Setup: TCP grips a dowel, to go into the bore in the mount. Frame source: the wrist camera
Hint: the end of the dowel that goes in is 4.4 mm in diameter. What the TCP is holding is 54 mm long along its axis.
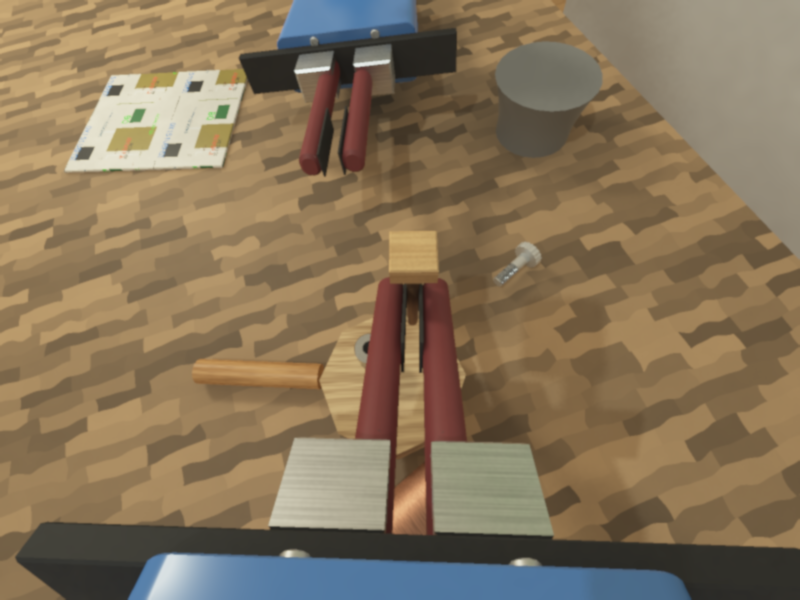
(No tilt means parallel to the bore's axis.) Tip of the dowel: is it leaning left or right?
Left.
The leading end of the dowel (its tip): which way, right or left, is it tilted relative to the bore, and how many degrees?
Left, 3°
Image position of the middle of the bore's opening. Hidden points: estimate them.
[369, 347]
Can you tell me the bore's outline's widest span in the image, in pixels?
14 px
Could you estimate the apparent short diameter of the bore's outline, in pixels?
13 px
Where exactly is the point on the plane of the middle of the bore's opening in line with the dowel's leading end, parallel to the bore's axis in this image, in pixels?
[412, 321]
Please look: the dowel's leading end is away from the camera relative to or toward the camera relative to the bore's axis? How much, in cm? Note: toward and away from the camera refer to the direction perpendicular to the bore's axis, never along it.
away, 0.63 cm
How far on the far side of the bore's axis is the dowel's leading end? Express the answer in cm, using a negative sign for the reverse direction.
0.63
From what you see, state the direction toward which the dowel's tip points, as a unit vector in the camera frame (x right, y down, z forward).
[0.02, 0.43, 0.90]
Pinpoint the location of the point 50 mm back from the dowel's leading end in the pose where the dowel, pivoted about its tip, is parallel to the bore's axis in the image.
[405, 259]
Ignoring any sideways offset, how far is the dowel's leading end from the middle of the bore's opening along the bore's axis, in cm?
0.03 cm
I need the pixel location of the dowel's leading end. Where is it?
[412, 320]
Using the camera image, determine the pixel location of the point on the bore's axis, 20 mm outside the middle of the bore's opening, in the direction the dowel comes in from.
[361, 330]
